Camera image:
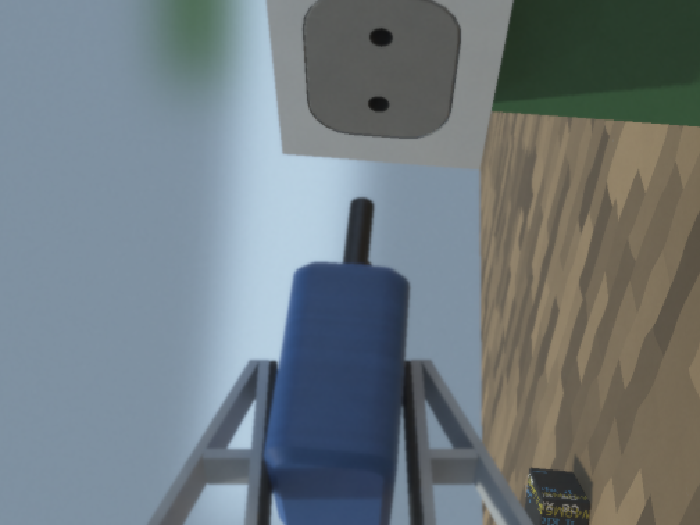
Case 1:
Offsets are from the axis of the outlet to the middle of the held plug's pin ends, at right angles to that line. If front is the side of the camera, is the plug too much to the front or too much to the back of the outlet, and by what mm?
Too much to the back, 1.2 mm.

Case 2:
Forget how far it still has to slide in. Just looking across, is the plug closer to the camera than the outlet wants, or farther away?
farther away
